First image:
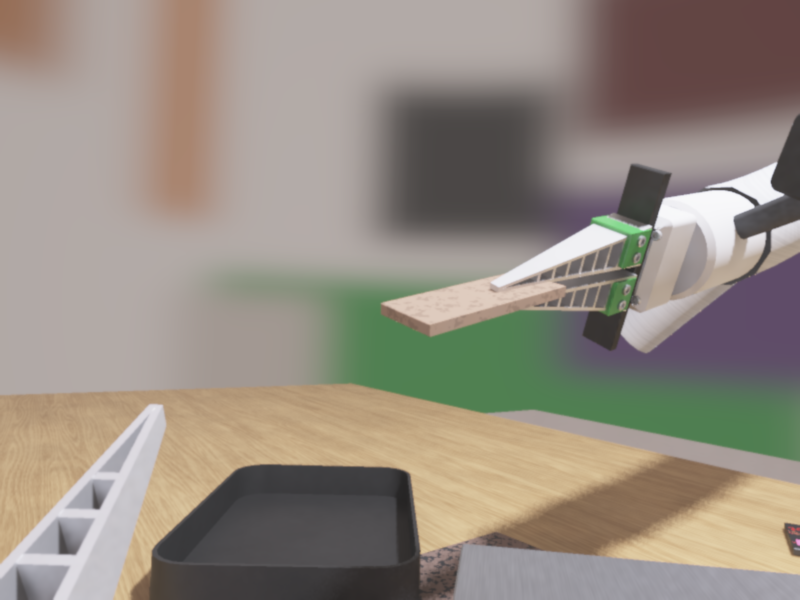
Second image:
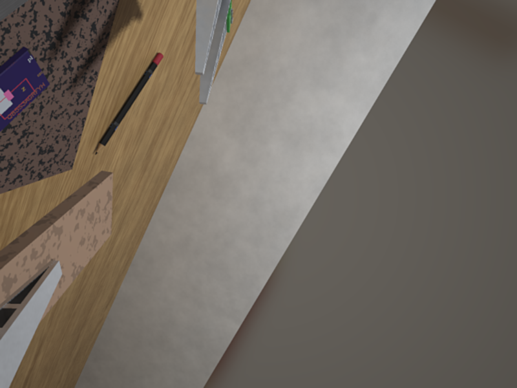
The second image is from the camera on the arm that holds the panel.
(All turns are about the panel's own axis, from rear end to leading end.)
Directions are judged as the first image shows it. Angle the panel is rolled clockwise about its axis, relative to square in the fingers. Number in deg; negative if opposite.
-9

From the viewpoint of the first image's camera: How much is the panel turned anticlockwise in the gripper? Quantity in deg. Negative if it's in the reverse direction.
9
